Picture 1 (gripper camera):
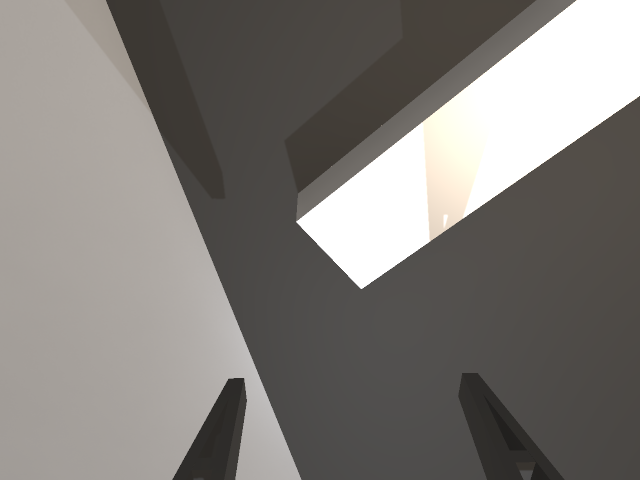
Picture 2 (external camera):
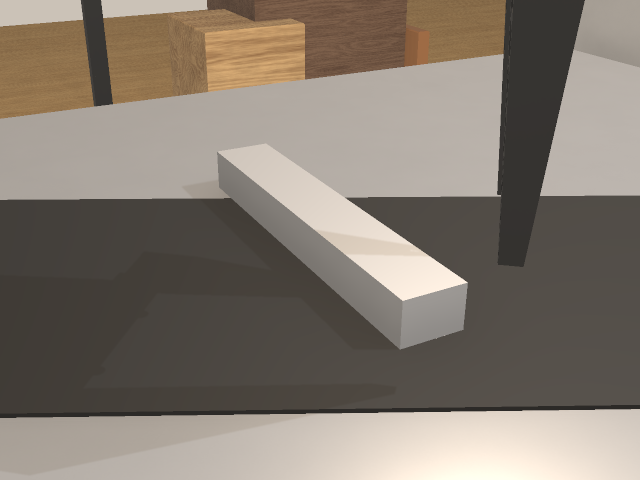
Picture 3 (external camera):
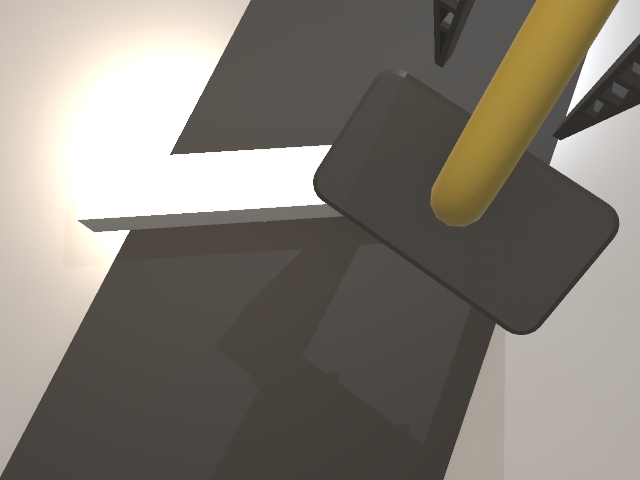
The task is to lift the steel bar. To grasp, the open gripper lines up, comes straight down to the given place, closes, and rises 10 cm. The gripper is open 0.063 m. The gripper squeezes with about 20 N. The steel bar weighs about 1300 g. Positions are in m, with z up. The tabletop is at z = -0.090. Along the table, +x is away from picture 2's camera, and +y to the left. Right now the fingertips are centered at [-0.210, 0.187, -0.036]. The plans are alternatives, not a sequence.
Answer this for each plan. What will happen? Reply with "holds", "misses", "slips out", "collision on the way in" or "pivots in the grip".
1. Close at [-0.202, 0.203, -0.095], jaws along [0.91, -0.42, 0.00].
collision on the way in
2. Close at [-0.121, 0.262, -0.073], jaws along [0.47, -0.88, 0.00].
holds
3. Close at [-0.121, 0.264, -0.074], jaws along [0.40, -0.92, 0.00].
holds
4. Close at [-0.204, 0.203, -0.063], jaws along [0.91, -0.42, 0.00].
misses
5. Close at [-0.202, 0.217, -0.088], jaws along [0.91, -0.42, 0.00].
slips out
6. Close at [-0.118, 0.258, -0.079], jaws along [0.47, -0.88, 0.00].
holds
